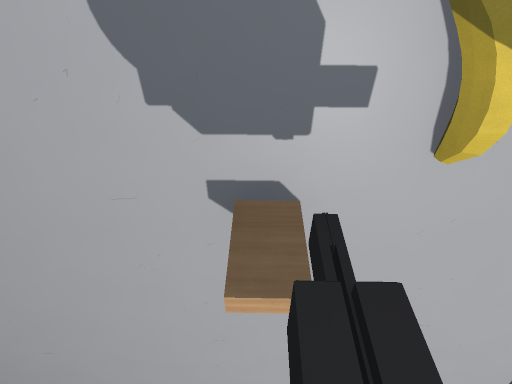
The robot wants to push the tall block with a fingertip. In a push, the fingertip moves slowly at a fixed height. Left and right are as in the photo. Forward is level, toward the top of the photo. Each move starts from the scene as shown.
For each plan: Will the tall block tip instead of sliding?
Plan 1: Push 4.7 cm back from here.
Yes
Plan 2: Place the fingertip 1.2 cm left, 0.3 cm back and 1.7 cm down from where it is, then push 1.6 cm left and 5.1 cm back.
Yes
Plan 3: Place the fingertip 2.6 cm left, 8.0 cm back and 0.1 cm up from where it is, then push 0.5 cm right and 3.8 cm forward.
Yes
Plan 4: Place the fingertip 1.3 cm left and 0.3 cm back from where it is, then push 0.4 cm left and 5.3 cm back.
Yes
